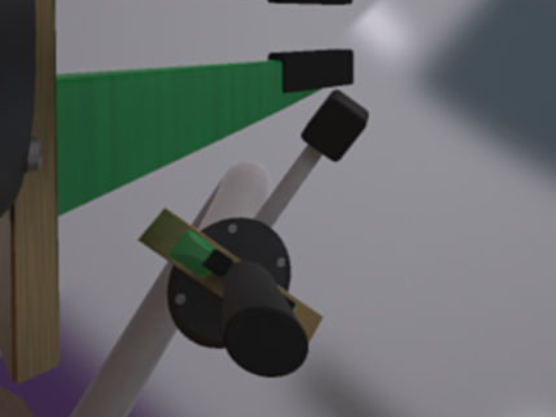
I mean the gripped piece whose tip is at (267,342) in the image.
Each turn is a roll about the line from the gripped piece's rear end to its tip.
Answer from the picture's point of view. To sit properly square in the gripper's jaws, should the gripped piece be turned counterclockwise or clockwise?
Clockwise
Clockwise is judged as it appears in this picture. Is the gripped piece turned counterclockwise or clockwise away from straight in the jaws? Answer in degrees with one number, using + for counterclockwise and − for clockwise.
9
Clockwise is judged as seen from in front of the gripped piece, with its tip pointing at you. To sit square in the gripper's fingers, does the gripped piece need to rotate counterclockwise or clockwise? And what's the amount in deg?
Clockwise, 9°
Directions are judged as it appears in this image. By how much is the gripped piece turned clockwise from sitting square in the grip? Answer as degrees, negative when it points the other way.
-9
